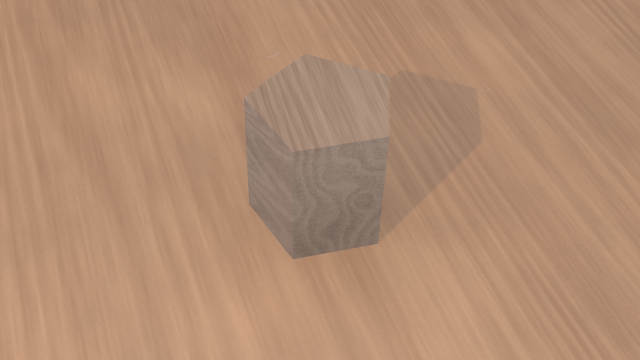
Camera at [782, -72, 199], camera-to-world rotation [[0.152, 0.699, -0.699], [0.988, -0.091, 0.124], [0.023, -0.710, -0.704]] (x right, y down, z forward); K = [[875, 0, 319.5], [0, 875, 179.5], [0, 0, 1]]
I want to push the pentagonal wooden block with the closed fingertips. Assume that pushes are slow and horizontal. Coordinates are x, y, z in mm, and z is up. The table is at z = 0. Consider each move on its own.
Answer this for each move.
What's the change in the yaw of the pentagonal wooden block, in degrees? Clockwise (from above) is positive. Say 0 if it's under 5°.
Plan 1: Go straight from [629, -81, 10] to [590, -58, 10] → 31
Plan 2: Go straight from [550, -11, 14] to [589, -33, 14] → 0
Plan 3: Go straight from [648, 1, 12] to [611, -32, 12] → 0
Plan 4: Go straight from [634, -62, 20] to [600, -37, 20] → -12
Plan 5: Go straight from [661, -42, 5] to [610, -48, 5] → 36
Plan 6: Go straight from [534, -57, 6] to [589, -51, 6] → -14
